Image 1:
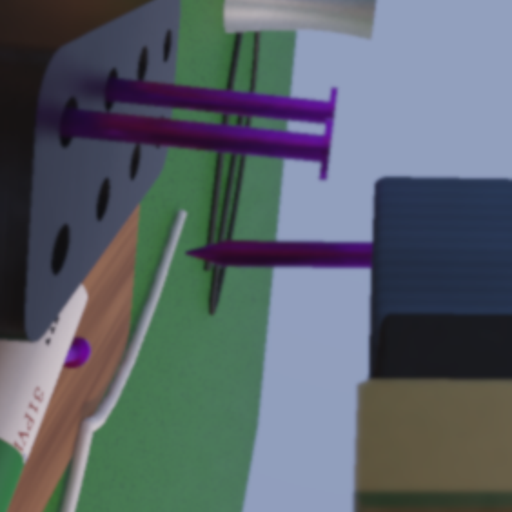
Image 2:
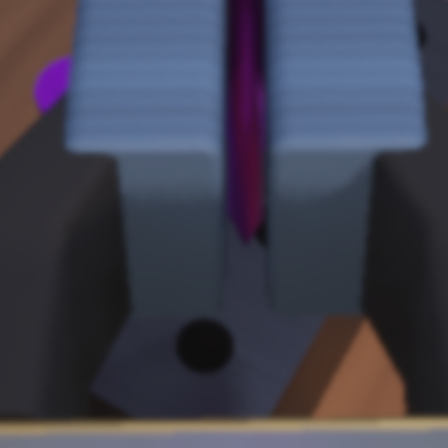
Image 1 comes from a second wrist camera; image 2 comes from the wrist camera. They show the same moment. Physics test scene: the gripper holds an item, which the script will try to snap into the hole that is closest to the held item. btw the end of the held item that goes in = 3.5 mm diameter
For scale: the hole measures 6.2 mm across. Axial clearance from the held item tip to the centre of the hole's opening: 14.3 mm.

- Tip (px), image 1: [185, 252]
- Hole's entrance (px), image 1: [60, 249]
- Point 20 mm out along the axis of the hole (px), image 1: [225, 264]
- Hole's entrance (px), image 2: [204, 345]
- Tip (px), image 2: [246, 243]
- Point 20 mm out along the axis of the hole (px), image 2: [219, 239]
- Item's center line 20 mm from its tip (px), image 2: [245, 115]
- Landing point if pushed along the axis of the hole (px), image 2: [234, 318]
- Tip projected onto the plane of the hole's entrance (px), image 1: [72, 242]

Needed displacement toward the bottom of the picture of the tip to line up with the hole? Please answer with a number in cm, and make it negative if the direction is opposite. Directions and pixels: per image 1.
0.09

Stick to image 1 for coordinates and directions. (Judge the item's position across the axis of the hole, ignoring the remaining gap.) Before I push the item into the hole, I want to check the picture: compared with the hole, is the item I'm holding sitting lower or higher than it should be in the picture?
higher

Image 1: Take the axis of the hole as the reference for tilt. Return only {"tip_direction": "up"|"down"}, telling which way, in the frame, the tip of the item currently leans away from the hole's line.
{"tip_direction": "down"}

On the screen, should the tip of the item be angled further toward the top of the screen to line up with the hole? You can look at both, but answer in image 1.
Yes

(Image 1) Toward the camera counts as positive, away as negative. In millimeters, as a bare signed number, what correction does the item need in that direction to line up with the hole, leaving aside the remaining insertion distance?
4.3

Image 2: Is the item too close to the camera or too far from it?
Too far

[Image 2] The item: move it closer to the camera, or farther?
Closer
